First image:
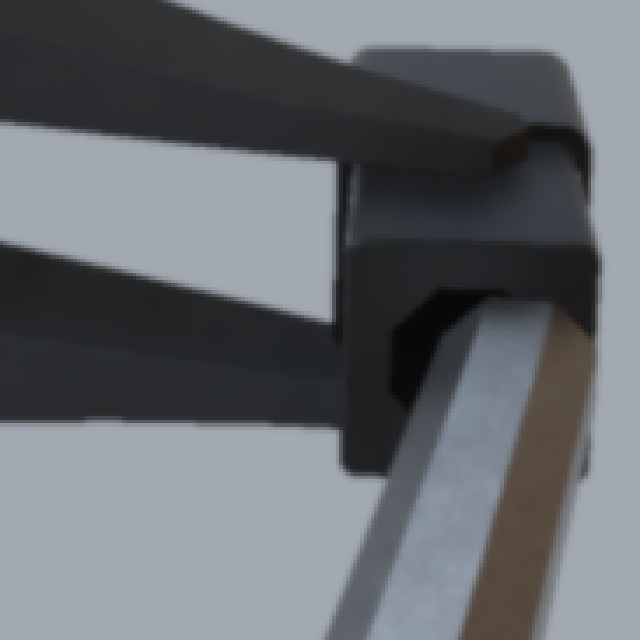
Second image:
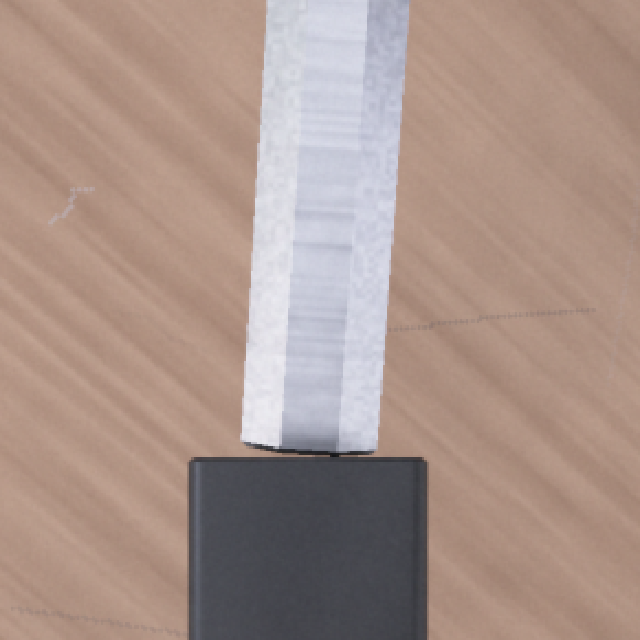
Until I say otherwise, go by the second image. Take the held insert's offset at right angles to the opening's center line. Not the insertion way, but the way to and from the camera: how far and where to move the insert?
3.6 mm closer to the camera
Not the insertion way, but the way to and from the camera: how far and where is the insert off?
3.6 mm too far from the camera
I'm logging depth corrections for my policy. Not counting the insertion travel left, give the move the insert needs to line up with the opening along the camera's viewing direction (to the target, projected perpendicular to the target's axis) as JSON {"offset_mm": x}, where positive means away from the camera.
{"offset_mm": -3.6}
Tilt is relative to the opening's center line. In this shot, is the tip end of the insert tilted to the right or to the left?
It's tilted to the left.
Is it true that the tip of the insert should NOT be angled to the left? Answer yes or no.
yes
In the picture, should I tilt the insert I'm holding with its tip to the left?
No
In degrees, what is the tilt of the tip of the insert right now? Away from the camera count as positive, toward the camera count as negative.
+8°
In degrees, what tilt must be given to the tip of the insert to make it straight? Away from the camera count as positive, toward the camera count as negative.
-8°
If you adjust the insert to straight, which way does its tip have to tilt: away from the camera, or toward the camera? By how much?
Toward the camera, 8 degrees
